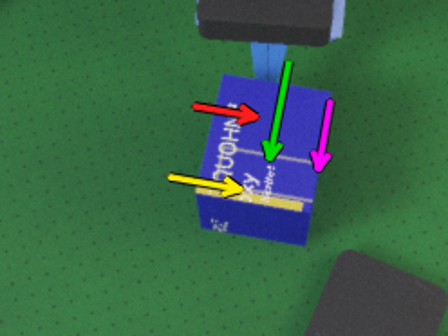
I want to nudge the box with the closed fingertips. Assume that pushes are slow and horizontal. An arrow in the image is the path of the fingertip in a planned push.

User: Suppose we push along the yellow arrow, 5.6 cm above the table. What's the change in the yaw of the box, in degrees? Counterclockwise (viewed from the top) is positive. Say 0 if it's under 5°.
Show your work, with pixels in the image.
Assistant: The push goes from (170, 177) to (239, 189).
In the image, it goes mostly right.
The center of mass is at (264, 161). Projected to the push's height, it's at (265, 145).
The push's line passes below the center of mass.
Pushing right, below the center of mass, turns it counterclockwise.
Answer: 22
